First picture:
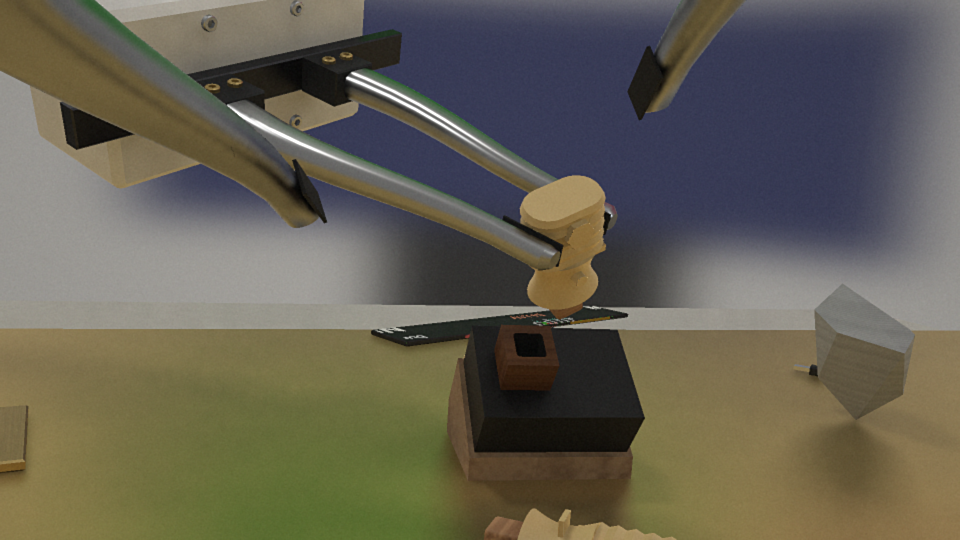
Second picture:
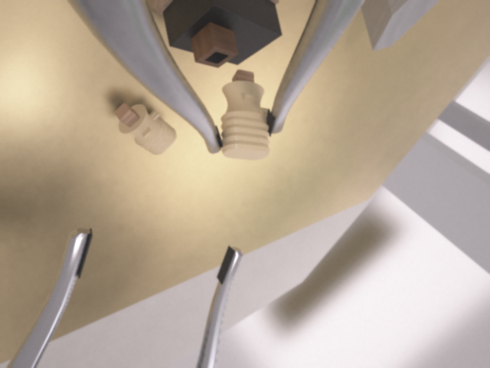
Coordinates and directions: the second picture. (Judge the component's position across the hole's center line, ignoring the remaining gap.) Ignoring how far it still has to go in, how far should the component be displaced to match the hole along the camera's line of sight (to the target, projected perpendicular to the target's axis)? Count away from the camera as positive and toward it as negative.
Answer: -2.3 mm
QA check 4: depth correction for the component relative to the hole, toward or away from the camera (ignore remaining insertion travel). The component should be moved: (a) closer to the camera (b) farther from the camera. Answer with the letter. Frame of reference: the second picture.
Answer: a
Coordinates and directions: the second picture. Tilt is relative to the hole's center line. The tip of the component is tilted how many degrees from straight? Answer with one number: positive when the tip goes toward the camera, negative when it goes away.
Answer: -10.6°
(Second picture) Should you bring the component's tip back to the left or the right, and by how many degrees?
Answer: The left, 9.0°
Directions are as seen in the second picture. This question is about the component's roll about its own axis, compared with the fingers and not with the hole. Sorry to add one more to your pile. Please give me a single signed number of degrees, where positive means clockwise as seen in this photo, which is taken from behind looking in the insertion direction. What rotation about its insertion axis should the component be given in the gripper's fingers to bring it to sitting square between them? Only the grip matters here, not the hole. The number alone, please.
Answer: -22.8
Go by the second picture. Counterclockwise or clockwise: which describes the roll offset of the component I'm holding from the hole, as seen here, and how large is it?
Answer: Counterclockwise, 22.9°.
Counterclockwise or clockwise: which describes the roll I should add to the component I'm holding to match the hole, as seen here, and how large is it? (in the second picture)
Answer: Clockwise, 22.9°.
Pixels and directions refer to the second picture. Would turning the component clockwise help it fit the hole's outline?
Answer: Yes.
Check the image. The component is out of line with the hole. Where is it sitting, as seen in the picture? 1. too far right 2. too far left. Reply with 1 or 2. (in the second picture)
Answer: 1
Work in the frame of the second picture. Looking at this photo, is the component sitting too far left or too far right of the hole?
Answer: It's sitting too far right.
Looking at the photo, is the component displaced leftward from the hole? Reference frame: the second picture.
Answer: No
